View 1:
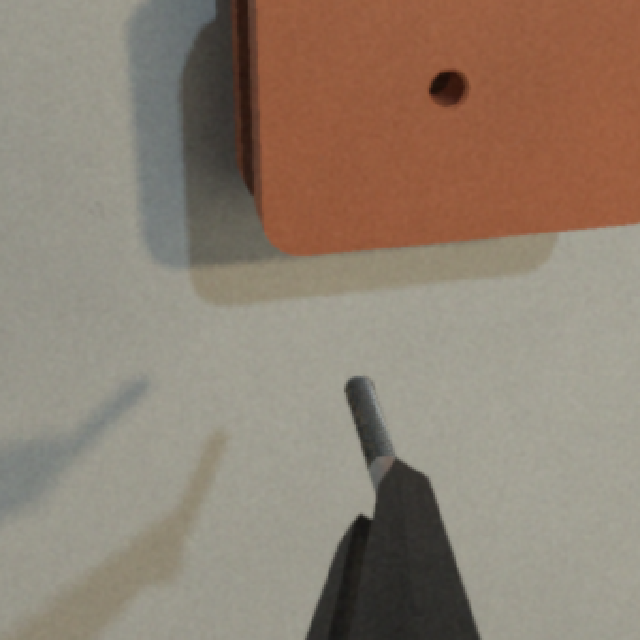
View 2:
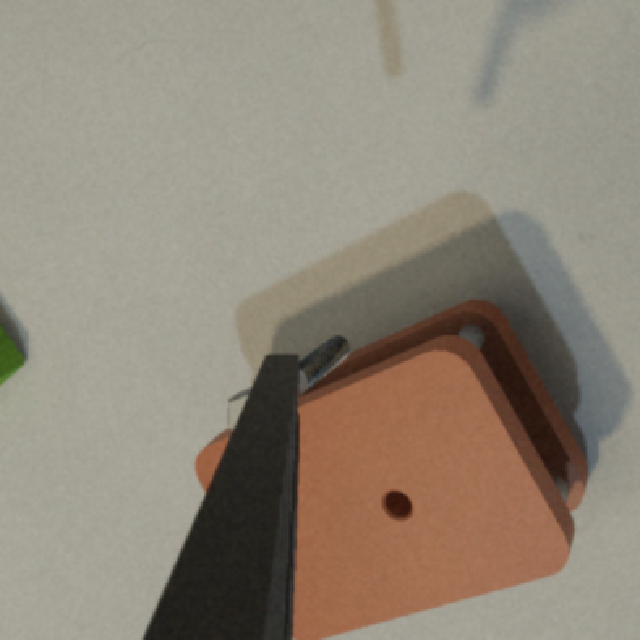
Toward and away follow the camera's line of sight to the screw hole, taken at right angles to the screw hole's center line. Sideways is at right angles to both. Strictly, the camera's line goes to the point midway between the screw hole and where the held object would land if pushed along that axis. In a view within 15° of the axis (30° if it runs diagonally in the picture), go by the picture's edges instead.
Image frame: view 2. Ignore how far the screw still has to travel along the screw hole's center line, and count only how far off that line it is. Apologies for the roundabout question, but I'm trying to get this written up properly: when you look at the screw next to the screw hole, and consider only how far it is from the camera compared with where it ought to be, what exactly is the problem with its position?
It's too close to the camera
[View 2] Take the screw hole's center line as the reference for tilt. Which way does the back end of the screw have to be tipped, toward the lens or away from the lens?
Away from the lens
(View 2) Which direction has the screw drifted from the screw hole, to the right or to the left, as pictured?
It has drifted to the left.
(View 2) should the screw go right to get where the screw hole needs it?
yes
